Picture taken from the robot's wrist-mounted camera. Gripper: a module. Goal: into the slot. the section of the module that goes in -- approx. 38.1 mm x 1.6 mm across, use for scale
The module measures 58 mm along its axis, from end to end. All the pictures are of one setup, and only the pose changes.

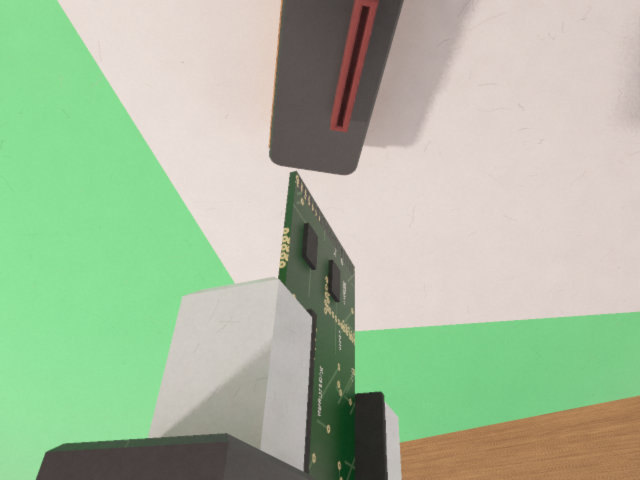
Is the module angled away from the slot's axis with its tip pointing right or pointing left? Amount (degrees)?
left, 1°
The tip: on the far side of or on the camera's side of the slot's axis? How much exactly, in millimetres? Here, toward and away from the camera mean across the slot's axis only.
far side, 9.1 mm
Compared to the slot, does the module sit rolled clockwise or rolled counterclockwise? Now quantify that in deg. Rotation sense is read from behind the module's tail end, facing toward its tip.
counterclockwise, 30°
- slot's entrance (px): x=351, y=73
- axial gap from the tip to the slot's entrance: 51.7 mm

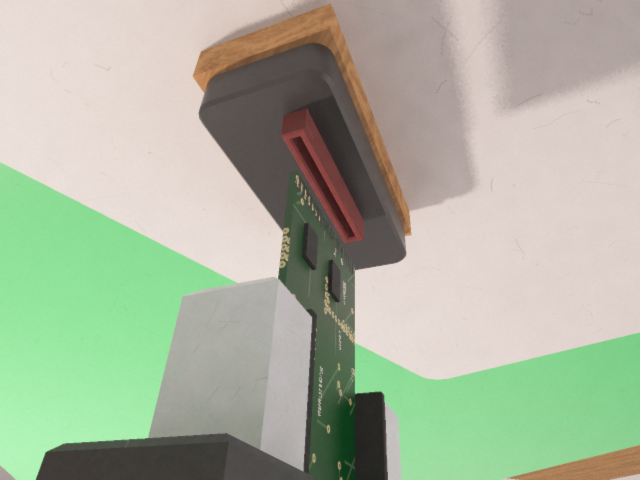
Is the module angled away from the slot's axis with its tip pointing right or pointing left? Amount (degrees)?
0°
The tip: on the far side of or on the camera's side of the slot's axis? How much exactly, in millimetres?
0.0 mm
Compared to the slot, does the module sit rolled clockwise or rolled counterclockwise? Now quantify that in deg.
0°
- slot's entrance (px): x=327, y=194
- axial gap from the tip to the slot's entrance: 9.4 mm

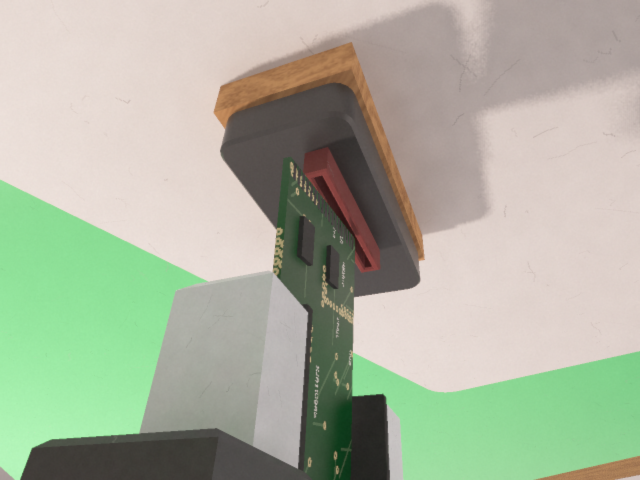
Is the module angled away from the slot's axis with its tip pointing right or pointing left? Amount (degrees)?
0°
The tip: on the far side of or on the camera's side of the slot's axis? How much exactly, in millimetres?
camera's side, 14.2 mm
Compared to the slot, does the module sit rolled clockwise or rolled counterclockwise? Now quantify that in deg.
0°
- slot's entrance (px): x=346, y=228
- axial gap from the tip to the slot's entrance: 4.2 mm
